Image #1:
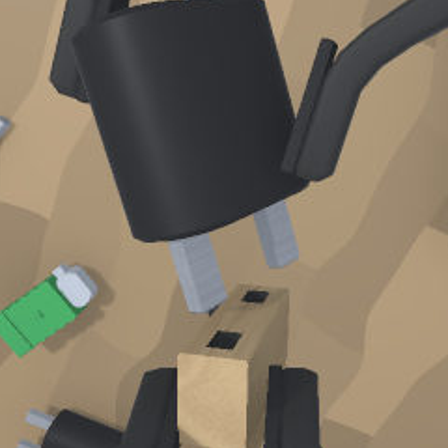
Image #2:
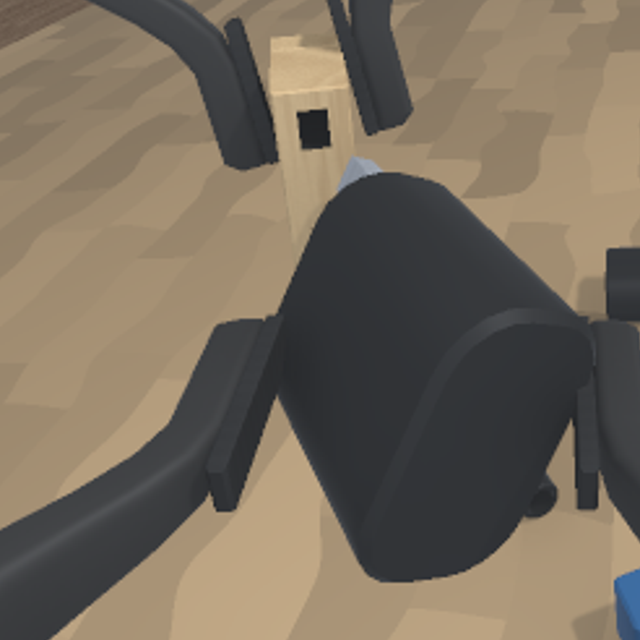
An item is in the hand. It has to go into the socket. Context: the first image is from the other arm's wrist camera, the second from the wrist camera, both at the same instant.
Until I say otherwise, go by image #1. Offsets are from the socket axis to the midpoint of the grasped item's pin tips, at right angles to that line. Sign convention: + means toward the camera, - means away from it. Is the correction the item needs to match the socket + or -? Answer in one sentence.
The correction is +.

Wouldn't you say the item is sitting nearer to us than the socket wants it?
No

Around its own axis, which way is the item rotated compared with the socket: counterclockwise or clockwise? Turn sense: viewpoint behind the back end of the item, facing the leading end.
Clockwise

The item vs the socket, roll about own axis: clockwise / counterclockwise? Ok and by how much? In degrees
29.7 degrees clockwise

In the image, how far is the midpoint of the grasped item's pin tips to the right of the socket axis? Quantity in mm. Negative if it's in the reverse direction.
1.4

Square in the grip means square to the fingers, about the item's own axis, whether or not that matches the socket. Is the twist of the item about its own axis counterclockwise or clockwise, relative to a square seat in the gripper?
Clockwise

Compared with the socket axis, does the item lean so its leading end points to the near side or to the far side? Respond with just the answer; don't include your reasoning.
Near side

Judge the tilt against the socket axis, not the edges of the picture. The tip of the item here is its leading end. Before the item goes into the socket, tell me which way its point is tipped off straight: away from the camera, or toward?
Toward

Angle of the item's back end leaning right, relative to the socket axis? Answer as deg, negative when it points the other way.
-17.1
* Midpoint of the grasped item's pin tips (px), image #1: [249, 284]
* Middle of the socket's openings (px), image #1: [241, 316]
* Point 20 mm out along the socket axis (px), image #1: [244, 214]
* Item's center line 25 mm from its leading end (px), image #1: [214, 163]
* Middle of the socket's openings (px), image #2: [321, 188]
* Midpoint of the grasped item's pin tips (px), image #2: [327, 234]
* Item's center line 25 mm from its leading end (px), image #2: [389, 319]
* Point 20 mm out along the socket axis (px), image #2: [327, 261]
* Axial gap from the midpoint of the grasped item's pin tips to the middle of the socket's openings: 4.4 mm
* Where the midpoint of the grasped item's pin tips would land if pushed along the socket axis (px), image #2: [325, 219]
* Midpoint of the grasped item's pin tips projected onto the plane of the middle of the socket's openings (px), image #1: [249, 304]
